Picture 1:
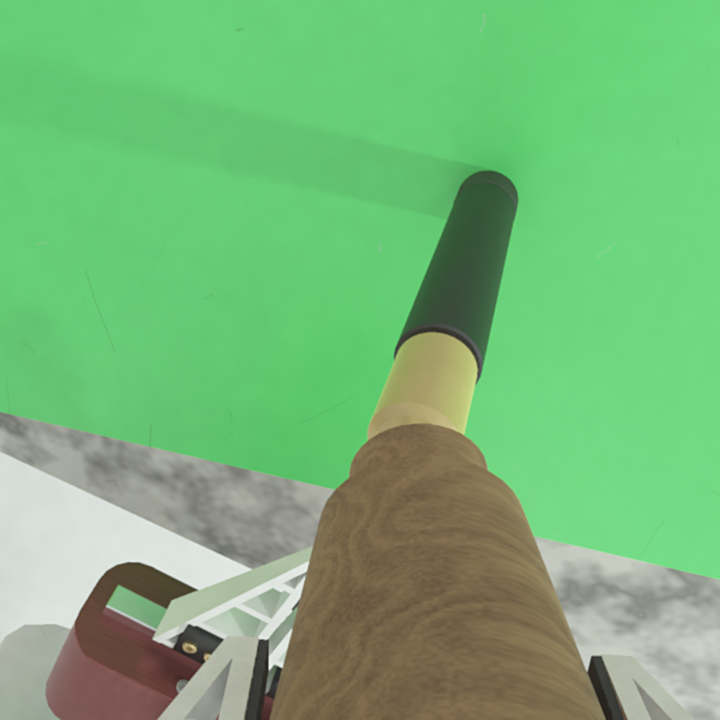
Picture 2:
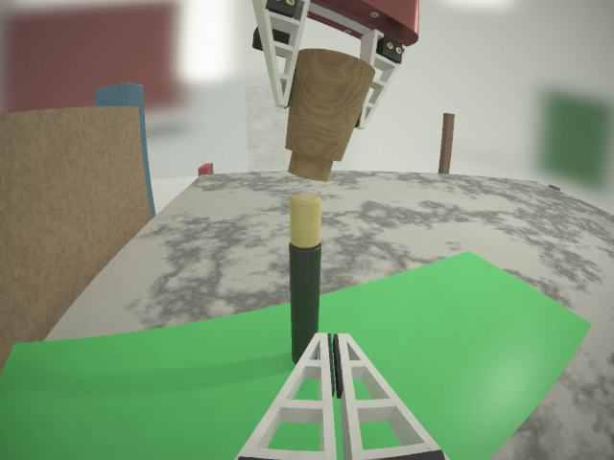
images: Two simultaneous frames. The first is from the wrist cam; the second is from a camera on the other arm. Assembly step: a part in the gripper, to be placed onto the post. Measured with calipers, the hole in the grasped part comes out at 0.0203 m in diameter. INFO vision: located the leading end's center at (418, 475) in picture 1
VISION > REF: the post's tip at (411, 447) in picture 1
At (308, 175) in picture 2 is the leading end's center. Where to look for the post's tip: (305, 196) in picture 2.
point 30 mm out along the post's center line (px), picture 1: (376, 561)
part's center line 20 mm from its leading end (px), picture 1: (423, 564)
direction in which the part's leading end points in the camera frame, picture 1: [0.02, -0.58, 0.82]
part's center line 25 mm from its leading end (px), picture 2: (317, 135)
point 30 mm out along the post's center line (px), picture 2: (305, 146)
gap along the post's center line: 11.7 mm
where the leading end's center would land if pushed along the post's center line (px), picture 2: (307, 194)
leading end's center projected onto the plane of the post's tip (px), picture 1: (429, 435)
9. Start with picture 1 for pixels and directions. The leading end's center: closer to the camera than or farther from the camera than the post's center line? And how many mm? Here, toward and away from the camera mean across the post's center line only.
4.0 mm closer
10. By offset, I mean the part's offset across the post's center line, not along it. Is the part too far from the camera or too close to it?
Too close to the camera, by 4.0 mm.
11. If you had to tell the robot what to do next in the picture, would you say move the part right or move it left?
I'd say move it left.
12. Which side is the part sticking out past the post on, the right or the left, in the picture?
right
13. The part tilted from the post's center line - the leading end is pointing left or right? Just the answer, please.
left
